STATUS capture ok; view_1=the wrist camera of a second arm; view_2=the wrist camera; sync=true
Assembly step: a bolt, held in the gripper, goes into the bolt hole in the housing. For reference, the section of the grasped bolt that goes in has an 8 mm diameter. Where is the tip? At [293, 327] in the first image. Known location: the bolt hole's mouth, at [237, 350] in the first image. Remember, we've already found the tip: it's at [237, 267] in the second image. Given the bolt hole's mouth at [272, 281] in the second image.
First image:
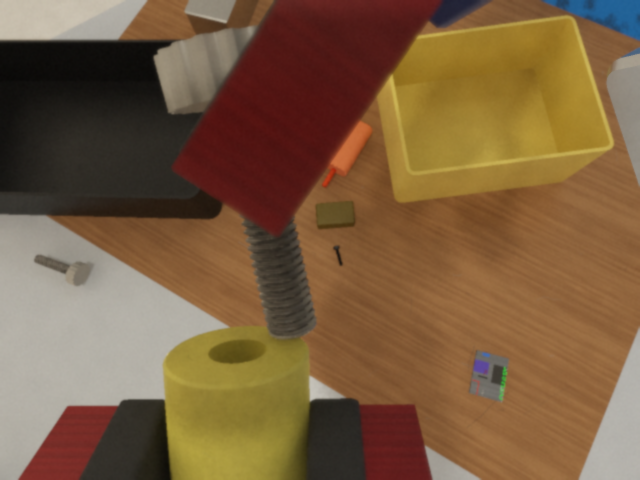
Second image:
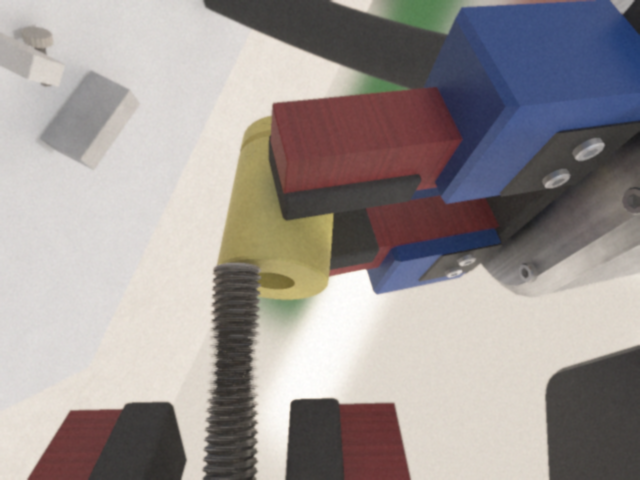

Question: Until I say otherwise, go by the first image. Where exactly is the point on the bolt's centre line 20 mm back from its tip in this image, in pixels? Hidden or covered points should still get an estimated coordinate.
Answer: [264, 204]
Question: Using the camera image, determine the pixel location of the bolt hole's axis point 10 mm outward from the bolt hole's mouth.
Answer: [234, 283]
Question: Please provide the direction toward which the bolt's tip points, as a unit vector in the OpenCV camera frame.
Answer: [0.19, 0.95, 0.25]
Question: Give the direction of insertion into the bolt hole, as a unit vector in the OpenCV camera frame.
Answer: [0.02, 0.99, 0.14]
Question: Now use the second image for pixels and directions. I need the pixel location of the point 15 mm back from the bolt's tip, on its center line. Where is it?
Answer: [234, 363]
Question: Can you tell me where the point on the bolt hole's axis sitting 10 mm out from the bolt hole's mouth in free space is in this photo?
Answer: [264, 336]
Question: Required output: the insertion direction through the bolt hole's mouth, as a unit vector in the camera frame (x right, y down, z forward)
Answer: [0.08, -0.88, 0.46]
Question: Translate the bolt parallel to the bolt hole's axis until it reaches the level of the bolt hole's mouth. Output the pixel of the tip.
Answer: [238, 261]
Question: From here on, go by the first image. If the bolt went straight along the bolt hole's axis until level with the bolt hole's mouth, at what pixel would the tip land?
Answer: [293, 335]
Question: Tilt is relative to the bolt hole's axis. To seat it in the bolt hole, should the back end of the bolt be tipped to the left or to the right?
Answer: right
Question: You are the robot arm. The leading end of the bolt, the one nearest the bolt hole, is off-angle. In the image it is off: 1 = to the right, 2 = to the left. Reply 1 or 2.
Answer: 1
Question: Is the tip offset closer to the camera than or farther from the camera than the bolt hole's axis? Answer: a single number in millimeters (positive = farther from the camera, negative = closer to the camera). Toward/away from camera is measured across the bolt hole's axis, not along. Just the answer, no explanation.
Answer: 4.5
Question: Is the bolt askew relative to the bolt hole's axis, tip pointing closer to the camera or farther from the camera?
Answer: Farther
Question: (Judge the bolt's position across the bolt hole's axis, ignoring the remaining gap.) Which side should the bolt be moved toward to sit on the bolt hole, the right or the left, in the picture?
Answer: left
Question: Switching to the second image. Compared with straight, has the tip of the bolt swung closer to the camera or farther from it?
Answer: closer
